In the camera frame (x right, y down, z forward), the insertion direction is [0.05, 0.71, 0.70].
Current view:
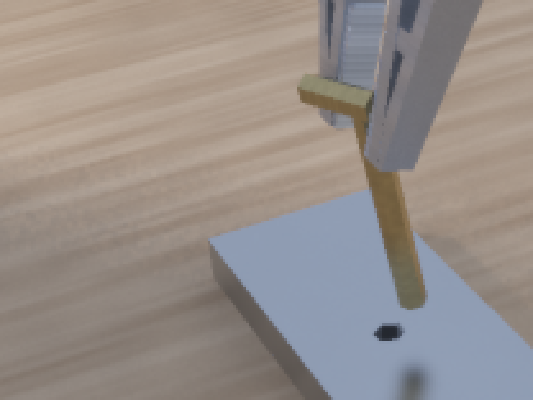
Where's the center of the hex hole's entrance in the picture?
[388, 330]

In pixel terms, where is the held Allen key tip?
[414, 302]

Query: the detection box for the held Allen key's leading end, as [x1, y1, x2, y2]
[400, 294, 427, 311]

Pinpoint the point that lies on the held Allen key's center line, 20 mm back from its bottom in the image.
[387, 195]

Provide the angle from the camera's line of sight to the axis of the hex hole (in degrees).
53°

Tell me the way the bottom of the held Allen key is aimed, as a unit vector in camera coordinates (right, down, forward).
[0.23, 0.70, 0.68]

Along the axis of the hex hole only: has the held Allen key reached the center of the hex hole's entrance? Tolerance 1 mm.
No

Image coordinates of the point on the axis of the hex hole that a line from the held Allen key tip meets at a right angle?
[387, 294]

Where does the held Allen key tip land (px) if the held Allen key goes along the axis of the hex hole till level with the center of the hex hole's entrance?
[414, 339]

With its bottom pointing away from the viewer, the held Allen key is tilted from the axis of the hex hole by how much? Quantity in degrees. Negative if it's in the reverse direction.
0

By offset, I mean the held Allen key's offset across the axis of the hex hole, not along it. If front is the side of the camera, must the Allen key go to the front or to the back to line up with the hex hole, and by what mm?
To the back, 2 mm.

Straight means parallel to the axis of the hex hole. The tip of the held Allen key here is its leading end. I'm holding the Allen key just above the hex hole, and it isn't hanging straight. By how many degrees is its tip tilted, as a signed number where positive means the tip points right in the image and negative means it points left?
10°

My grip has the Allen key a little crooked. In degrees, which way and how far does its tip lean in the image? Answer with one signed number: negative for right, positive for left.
-10°

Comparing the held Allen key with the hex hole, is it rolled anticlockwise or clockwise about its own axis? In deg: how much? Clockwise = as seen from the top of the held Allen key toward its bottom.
Can't tell exactly from this view: probably between 12° clockwise and 23° anticlockwise. I'd look again from closer, or from another side.
